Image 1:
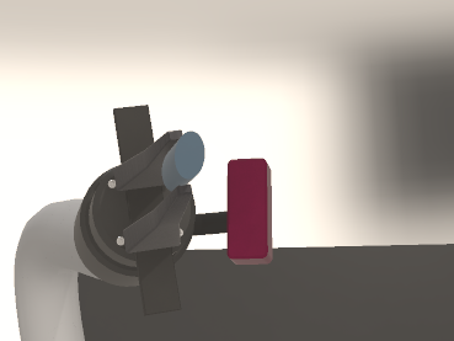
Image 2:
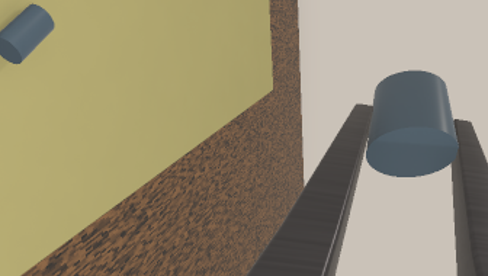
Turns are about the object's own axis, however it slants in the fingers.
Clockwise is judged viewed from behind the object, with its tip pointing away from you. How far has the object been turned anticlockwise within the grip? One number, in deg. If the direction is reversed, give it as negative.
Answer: 15
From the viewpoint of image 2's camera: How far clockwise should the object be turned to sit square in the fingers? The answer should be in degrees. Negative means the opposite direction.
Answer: 15
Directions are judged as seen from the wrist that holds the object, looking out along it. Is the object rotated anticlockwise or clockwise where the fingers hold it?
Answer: anticlockwise
